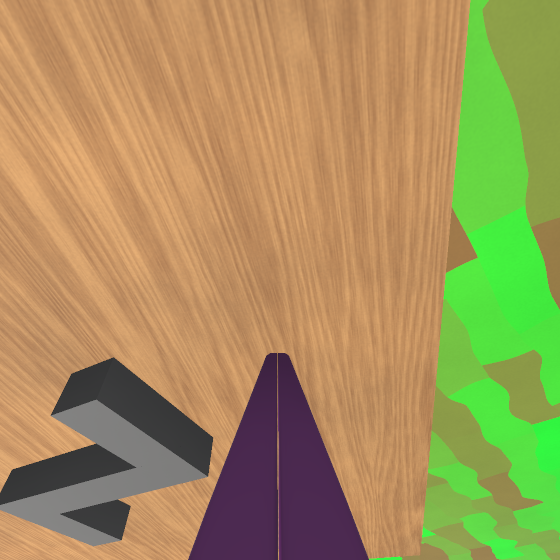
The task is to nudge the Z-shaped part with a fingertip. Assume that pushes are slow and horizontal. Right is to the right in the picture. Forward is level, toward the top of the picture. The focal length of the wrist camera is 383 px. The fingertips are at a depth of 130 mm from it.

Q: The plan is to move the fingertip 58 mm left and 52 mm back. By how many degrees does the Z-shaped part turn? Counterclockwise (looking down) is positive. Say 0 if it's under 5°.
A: 0
